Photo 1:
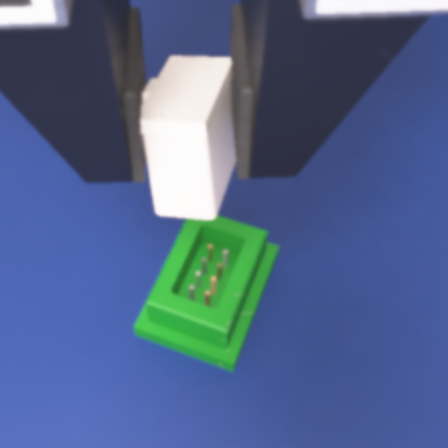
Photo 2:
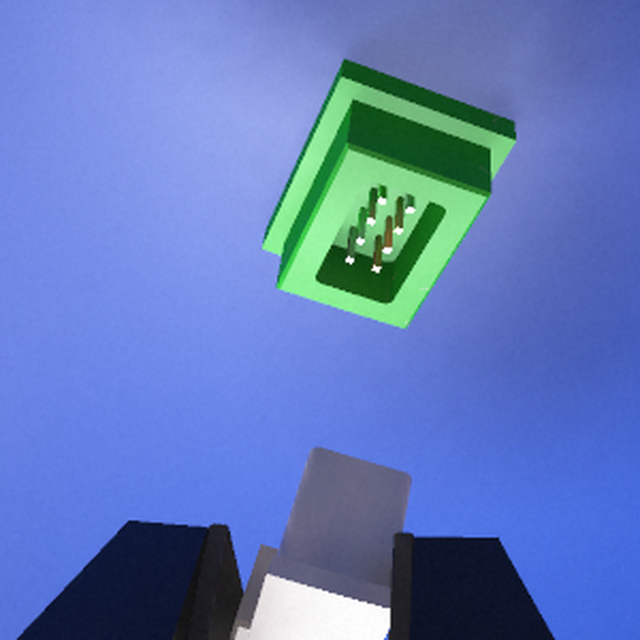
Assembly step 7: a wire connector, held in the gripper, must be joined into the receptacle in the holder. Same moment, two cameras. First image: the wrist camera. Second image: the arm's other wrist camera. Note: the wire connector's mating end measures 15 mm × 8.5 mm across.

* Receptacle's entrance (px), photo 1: (208, 264)
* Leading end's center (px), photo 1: (198, 184)
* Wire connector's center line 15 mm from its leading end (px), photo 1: (187, 94)
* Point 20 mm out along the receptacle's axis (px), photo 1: (208, 200)
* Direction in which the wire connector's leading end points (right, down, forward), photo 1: [0.10, 0.82, 0.57]
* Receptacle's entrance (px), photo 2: (378, 246)
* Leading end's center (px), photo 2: (341, 521)
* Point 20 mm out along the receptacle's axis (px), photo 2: (365, 402)
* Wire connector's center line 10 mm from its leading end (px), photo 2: (320, 605)
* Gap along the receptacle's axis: 29.8 mm
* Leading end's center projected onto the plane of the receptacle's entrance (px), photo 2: (364, 274)
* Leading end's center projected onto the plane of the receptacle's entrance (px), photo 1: (200, 285)
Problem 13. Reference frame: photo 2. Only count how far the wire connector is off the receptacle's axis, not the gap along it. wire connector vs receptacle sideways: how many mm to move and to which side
1.2 mm, right
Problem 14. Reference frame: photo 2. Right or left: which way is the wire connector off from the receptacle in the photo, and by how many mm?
Left, 1.2 mm
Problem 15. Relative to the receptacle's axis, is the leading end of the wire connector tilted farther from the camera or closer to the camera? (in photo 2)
Farther
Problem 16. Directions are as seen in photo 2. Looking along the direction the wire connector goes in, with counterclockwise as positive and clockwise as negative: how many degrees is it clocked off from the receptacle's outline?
8.2°
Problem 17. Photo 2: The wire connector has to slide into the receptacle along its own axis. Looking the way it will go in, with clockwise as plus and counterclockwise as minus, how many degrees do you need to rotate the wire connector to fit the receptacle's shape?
+8.2°
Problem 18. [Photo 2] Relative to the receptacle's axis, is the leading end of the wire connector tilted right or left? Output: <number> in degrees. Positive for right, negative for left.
5.9
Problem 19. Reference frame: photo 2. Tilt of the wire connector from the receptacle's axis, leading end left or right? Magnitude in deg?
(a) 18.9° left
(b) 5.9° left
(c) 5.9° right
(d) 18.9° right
c
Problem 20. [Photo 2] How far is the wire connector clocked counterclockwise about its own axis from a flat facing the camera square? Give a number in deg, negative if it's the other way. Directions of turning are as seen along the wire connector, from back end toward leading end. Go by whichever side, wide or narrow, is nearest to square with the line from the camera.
-3.6
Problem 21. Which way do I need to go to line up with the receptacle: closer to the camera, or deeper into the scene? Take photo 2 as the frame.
Closer to the camera.
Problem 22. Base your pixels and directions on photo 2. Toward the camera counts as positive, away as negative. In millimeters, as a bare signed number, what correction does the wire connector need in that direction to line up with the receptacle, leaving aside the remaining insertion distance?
4.2
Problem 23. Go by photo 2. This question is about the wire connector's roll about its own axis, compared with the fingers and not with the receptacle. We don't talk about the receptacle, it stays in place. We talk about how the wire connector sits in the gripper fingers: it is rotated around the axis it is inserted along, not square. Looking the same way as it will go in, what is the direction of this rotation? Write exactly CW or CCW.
CW
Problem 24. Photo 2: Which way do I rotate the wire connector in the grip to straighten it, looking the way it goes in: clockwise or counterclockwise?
counterclockwise
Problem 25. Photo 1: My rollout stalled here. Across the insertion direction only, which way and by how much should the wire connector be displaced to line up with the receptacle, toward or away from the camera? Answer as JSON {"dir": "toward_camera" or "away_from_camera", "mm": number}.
{"dir": "away_from_camera", "mm": 4.1}
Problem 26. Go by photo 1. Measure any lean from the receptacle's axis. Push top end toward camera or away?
toward
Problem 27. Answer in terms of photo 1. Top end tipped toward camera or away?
away
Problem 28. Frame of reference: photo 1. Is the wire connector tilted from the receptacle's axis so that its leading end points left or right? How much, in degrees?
Right, 4.7°
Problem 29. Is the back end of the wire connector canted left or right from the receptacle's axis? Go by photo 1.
Left
